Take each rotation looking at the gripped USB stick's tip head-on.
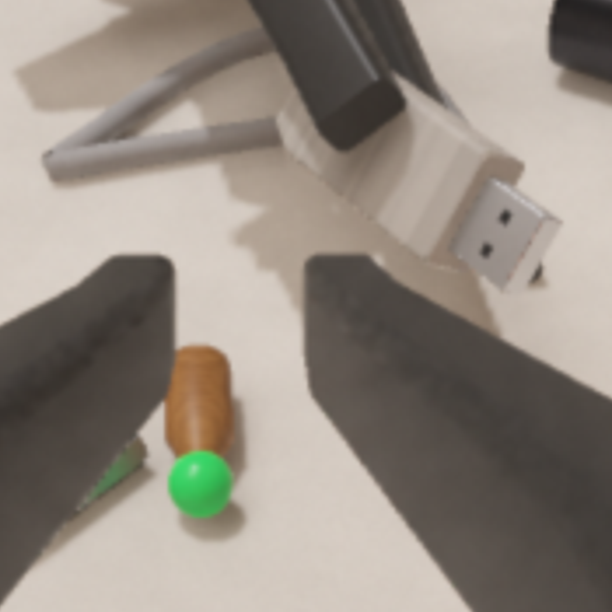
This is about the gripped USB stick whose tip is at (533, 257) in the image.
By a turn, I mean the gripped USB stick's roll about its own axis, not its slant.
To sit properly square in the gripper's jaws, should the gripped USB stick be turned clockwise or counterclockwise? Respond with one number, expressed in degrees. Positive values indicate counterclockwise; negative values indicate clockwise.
-18
